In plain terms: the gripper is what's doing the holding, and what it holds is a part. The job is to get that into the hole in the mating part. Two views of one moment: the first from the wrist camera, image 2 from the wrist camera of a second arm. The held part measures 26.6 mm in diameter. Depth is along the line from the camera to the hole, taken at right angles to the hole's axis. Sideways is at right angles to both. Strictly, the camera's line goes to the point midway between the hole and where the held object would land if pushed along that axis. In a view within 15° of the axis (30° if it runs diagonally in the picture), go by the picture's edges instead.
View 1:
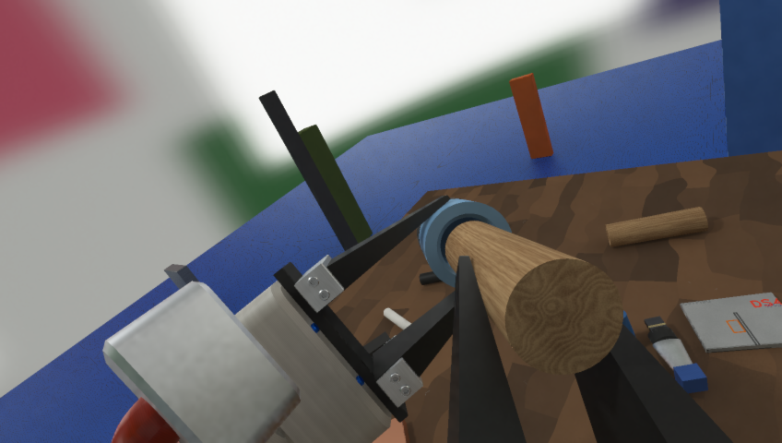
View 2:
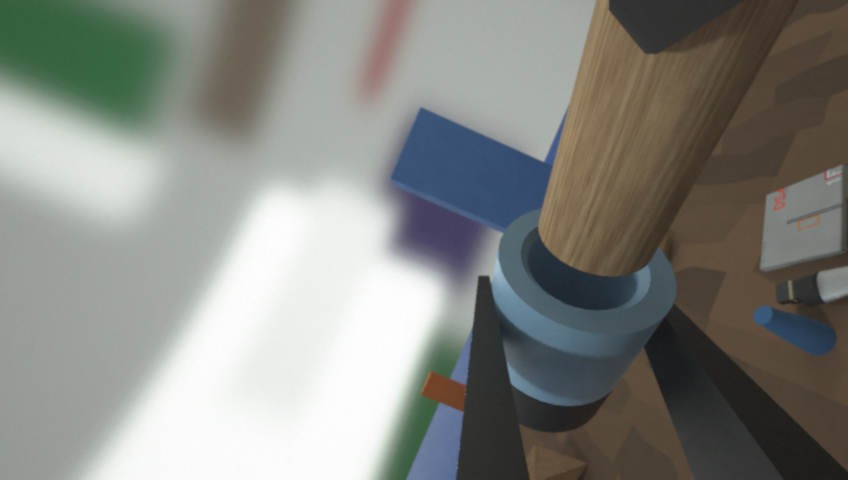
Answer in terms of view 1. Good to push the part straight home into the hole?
Yes. It's lined up and straight, so guide it straight in.
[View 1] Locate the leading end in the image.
(473, 249)
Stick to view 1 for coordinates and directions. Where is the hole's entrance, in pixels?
(469, 246)
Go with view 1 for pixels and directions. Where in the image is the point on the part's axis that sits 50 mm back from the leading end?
(507, 274)
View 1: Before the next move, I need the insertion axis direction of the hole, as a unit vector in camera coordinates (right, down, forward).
[-0.02, -0.09, 1.00]
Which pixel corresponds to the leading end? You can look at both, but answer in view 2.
(594, 233)
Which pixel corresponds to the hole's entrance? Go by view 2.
(583, 260)
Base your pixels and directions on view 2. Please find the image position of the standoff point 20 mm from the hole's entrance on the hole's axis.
(608, 199)
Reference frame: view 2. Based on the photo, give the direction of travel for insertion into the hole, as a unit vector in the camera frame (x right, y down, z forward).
[-0.01, 0.71, 0.70]
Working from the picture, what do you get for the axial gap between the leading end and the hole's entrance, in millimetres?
10 mm
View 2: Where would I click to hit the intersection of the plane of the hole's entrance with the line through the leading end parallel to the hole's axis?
(583, 260)
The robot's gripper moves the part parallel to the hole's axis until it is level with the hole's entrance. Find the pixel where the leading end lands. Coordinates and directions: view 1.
(469, 246)
